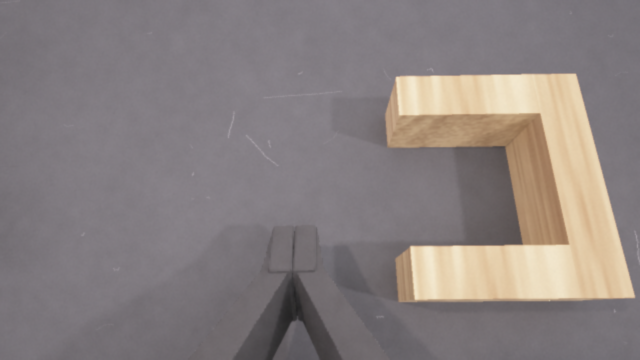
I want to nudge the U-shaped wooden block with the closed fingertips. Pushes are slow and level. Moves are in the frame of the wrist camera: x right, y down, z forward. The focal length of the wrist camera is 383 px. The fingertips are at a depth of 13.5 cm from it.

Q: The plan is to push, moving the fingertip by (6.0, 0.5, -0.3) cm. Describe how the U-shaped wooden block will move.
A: It slides, and turns counterclockwise by about 25° (seen from above).
